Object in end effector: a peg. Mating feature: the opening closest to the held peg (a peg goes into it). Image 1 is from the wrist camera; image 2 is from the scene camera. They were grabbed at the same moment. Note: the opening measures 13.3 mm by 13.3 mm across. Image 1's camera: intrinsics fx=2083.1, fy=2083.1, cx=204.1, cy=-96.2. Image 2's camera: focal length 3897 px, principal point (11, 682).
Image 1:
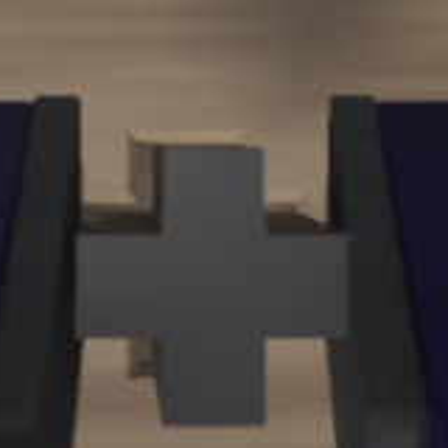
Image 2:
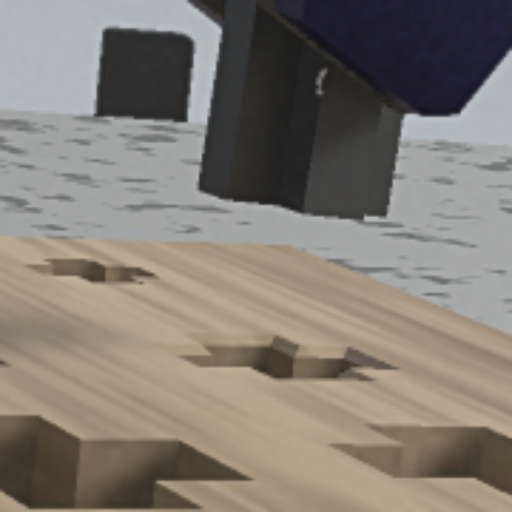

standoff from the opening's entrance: 10.0 mm
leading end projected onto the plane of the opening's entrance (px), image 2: (274, 356)
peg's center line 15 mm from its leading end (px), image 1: (203, 269)
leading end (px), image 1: (191, 251)

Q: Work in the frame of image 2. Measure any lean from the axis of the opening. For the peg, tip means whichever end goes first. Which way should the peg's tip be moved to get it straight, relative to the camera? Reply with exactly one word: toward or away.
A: away

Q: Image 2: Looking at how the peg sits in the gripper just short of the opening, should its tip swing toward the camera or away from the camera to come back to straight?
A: Its tip should swing 3° away from the camera.
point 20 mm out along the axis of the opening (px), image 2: (310, 47)
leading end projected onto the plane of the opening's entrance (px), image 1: (189, 252)
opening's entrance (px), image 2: (275, 356)

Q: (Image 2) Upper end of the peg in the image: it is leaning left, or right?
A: right

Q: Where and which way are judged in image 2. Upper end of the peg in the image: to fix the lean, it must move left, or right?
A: left
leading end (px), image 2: (292, 204)
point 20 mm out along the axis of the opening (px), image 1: (192, 249)
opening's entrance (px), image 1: (188, 252)
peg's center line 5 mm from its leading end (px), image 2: (304, 126)

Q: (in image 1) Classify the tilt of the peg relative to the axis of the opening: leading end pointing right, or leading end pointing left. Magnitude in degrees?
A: 1° left
